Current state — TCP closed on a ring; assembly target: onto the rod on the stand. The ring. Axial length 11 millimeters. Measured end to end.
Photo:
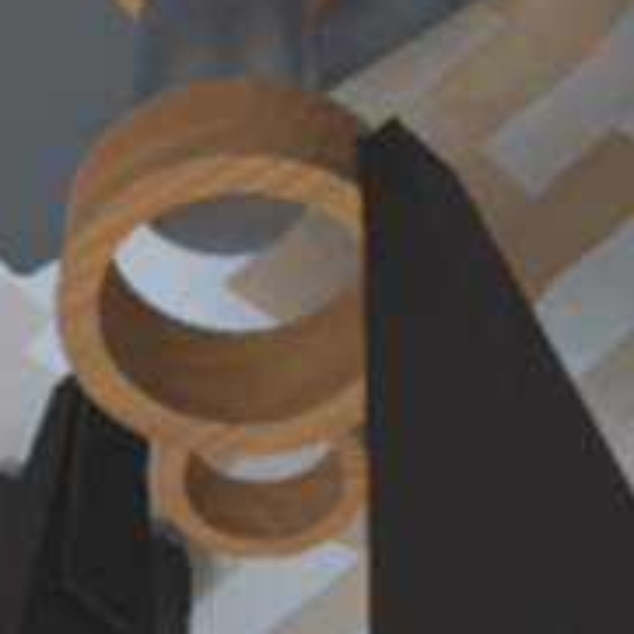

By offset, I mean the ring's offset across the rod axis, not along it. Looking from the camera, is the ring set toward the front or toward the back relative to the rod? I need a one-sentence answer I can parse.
It is set toward the front.
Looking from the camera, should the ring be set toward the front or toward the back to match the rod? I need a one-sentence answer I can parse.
It should be set toward the back.
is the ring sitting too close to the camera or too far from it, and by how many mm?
too close to the camera, 1 mm
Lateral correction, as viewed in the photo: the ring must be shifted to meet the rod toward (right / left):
Left
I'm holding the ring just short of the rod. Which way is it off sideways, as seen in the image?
Right.
